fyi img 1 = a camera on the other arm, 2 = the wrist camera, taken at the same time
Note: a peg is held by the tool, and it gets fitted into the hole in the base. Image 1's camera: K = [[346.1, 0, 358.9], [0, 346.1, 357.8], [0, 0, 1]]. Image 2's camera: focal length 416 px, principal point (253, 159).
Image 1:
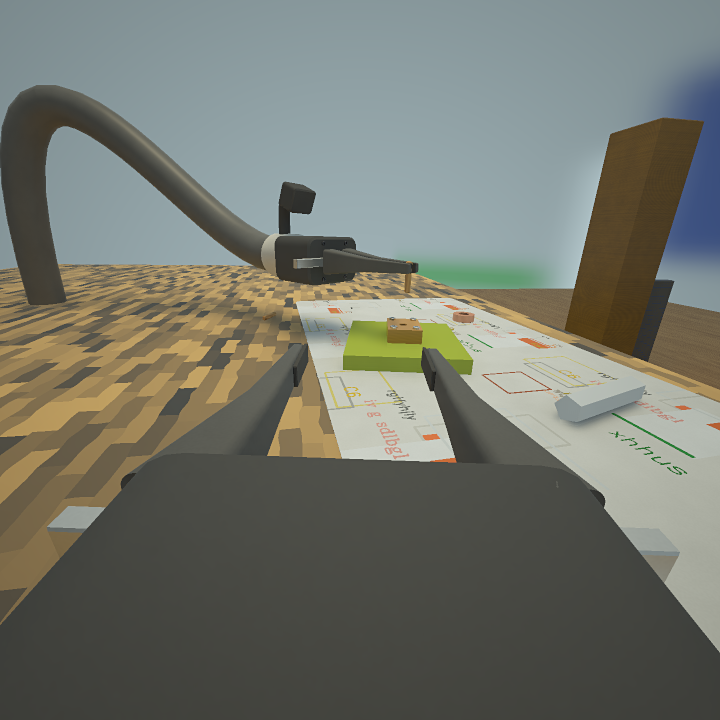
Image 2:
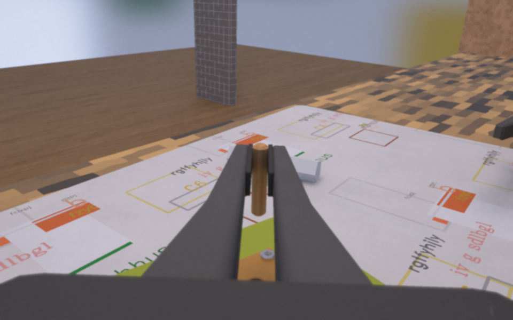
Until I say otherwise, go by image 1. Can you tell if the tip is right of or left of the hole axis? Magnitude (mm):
Right, 1.9 mm
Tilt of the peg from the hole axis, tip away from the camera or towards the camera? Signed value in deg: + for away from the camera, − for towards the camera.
0
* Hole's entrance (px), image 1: (403, 324)
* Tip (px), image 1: (407, 292)
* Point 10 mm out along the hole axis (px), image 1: (403, 314)
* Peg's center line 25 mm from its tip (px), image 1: (408, 265)
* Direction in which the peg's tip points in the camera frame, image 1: [-0.02, 0.94, 0.35]
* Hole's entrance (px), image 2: (256, 283)
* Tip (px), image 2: (258, 213)
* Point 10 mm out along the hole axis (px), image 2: (256, 263)
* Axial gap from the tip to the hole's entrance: 31.6 mm
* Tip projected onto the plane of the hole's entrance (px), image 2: (256, 279)
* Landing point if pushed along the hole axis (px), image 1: (404, 324)
